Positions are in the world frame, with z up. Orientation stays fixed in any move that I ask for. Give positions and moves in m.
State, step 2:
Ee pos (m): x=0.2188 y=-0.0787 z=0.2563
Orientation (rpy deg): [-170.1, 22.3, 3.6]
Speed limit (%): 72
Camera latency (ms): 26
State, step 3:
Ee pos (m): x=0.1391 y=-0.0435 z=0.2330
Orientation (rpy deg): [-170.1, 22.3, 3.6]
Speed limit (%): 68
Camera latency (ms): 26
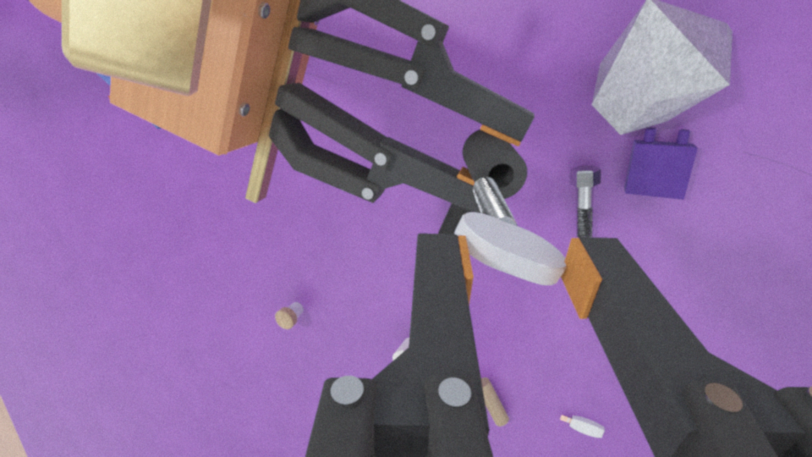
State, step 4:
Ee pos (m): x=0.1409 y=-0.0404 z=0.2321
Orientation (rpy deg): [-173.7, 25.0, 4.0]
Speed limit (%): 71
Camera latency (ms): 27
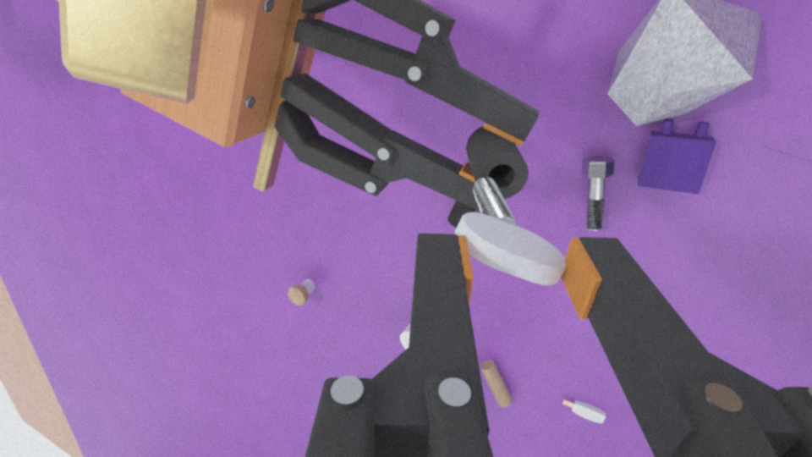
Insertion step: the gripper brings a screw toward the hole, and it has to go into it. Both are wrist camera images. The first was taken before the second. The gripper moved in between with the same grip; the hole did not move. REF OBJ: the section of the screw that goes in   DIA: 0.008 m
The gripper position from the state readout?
x=0.1409 y=-0.0404 z=0.2321

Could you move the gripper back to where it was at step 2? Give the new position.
x=0.2188 y=-0.0787 z=0.2563
